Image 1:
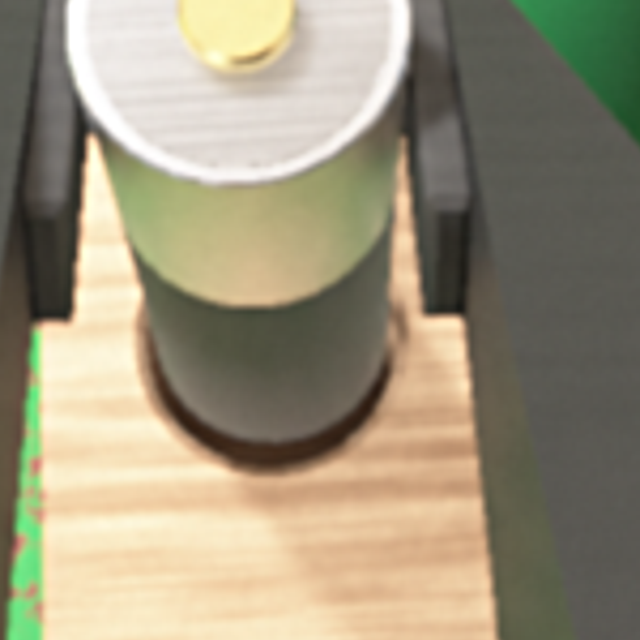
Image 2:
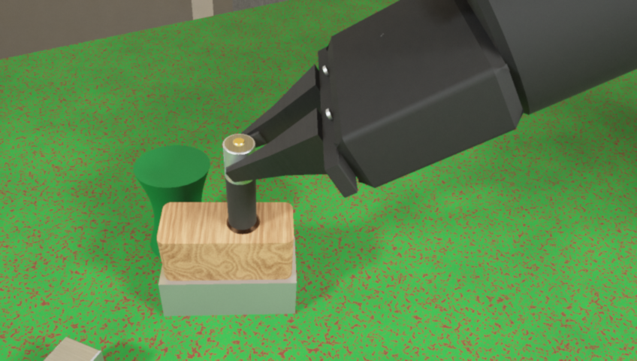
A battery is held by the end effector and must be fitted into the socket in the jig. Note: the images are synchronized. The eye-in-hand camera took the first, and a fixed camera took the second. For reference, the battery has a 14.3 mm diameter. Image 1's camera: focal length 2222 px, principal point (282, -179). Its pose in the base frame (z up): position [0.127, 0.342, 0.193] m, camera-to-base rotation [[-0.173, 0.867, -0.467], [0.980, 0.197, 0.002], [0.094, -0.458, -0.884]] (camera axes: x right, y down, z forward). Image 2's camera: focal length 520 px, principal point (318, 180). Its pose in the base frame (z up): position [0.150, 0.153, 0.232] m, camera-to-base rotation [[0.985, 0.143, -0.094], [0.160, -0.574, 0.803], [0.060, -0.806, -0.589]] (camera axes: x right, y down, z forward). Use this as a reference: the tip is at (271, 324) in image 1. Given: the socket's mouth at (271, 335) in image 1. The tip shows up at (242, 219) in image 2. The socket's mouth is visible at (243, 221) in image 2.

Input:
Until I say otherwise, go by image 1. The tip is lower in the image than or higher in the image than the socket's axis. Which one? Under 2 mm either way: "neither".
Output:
neither
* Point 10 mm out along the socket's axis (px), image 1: (266, 291)
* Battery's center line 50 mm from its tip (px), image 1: (237, 17)
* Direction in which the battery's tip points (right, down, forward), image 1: [0.02, 0.45, 0.89]
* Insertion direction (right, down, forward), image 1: [0.02, 0.45, 0.89]
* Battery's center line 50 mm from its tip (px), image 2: (239, 143)
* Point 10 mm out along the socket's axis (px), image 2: (242, 208)
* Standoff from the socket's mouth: 1.3 mm
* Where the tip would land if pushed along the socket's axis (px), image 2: (242, 221)
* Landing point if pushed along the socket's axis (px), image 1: (272, 329)
